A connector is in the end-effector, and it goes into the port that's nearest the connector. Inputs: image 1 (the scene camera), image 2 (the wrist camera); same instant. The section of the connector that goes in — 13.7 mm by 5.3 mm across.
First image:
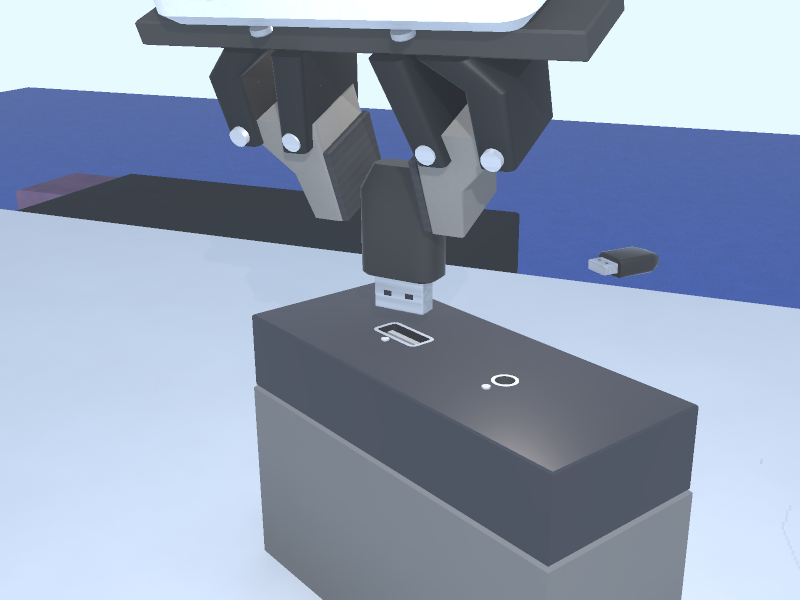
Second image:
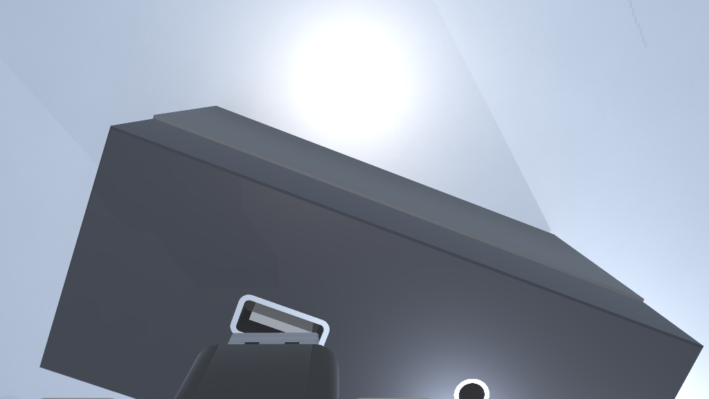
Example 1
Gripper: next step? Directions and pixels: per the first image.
Turn the connector 21 degrees clockwise, as seen from its rear end. Then push it straight in.
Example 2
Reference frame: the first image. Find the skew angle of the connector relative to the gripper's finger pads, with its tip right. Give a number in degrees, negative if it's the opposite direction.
-1
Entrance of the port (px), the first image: (403, 334)
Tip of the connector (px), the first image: (403, 307)
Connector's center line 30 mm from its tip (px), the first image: (403, 188)
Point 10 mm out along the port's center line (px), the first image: (403, 296)
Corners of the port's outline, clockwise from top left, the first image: (376, 328), (395, 323), (431, 339), (412, 345)
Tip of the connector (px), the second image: (275, 347)
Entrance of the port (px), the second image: (280, 328)
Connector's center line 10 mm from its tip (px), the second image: (266, 381)
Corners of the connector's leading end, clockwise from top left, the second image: (231, 332), (318, 331), (319, 362), (233, 363)
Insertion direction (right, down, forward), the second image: [-0.01, -0.20, 0.98]
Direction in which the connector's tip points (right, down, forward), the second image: [-0.01, -0.20, 0.98]
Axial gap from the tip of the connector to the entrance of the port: 7 mm
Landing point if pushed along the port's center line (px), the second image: (281, 328)
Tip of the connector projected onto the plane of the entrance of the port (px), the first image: (404, 334)
